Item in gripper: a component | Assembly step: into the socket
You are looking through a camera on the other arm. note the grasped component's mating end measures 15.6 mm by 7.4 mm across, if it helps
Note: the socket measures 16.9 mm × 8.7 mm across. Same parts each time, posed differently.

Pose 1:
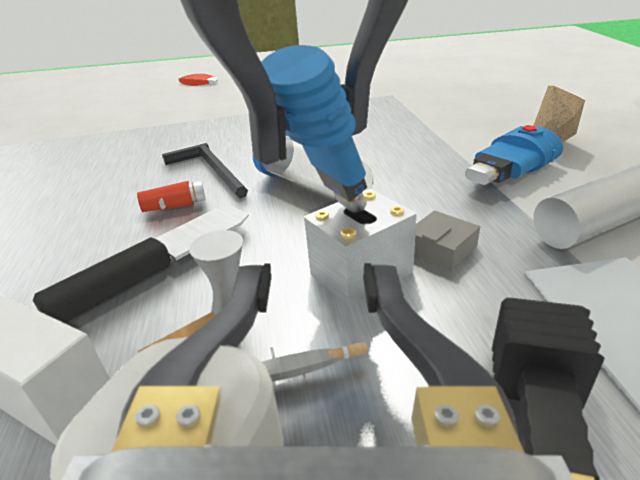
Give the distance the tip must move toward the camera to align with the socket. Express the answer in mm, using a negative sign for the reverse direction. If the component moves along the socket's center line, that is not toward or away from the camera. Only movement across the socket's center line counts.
4.1
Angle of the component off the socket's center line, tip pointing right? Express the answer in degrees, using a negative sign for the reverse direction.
16
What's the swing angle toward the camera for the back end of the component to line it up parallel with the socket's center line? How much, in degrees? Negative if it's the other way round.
-14
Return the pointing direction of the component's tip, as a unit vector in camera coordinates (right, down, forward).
[0.36, 0.62, 0.70]

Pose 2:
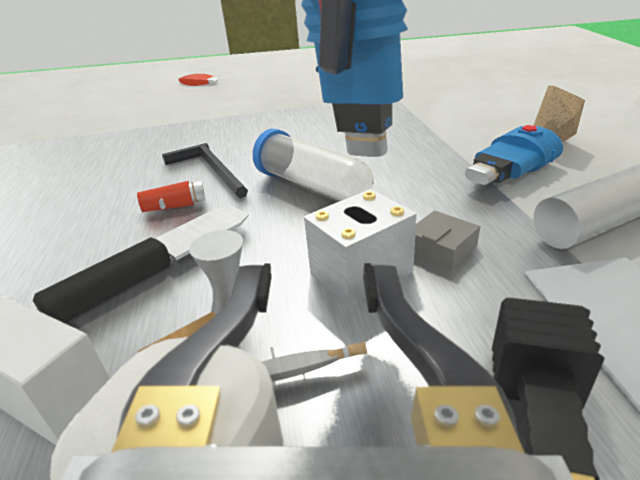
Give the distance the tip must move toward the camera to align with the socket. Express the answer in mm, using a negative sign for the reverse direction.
-3.5
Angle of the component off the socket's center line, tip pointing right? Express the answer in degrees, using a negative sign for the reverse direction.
5
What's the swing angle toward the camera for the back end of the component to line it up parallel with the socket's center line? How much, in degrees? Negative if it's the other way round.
1
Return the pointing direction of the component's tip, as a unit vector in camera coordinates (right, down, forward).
[0.16, 0.83, 0.54]
